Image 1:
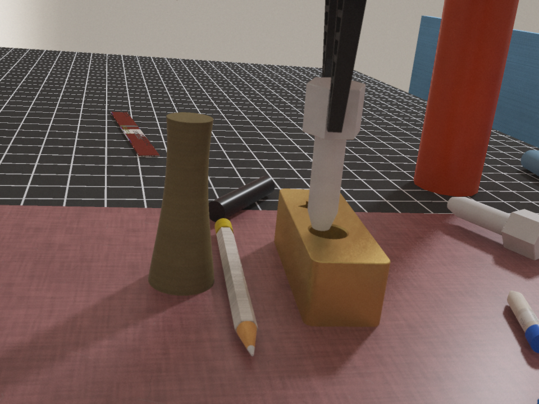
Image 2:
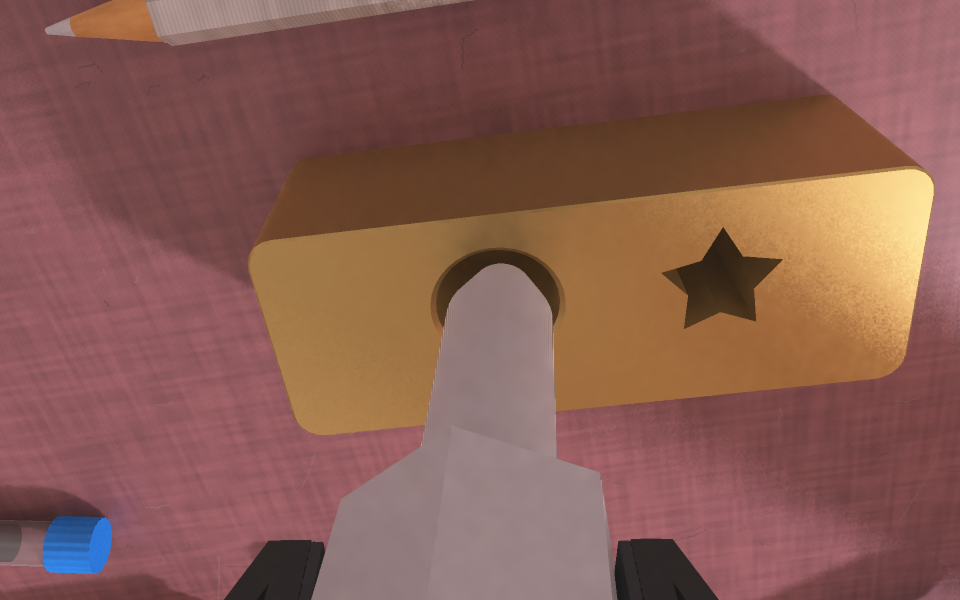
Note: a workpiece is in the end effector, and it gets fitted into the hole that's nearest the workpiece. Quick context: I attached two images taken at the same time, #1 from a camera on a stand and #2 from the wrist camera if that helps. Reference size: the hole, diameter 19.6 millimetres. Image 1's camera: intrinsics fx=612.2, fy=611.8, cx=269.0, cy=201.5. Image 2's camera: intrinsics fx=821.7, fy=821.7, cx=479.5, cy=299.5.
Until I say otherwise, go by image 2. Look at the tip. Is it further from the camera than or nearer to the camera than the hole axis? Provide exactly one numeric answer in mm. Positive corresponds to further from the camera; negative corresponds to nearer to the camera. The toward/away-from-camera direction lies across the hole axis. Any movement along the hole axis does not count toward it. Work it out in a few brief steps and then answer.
Image 2: tip at [501, 290], hole at [498, 307]
Image 1: tip at [320, 226], hole at [328, 230]
Let g be the gap along the axis, d the offset away from image 2's camera, and s the offset to the right in image 2
s ≈ 0.7 mm
In image 2 it looks -2.5 mm out along the axis: 0.53 g + 0.85 d = -2.5
In image 1 it looks 1.5 mm out along the axis: 0.93 g + 0.08 d + 0.36 s = 1.5
Solving: g = 1.7 mm, d = -4.0 mm
=> -4.0
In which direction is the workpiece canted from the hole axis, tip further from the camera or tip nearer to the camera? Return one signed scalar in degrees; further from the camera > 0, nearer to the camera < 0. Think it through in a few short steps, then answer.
If it were straight, the workpiece would be seen about 31° from end-on
It's seen about 29° from end-on
Its rear end leans 31 - 29 = 2° nearer to the camera, so its tip points further from the camera
=> 2
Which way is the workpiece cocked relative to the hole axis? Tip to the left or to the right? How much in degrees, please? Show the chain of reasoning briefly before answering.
Tip at [501, 290]
50 mm back along its center line: [482, 532]
If it were straight, that would be at [516, 543]
The difference has a component of 33.6 px to the left
At about 9.98 px/mm, that's 33.6 / 9.98 = 3.4 mm
Its rear end leans asin(3.4 / 50) = 4° that way, so its tip points to the right
=> right, 4°
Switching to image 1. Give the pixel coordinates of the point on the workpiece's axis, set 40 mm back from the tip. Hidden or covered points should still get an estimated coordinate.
[328, 153]
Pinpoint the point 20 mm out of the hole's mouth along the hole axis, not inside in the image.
[333, 194]
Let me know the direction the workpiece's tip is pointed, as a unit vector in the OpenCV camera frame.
[-0.07, 0.91, 0.40]
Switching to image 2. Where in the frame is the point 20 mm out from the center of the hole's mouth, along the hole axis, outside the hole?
[502, 384]
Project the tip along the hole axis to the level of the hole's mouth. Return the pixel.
[501, 285]
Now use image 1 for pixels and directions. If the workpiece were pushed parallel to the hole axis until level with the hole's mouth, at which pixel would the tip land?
[320, 229]
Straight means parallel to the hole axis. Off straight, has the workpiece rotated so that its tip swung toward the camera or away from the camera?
Away from the camera
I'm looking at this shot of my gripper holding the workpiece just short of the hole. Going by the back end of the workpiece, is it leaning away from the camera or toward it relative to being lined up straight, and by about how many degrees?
Toward the camera, 4°
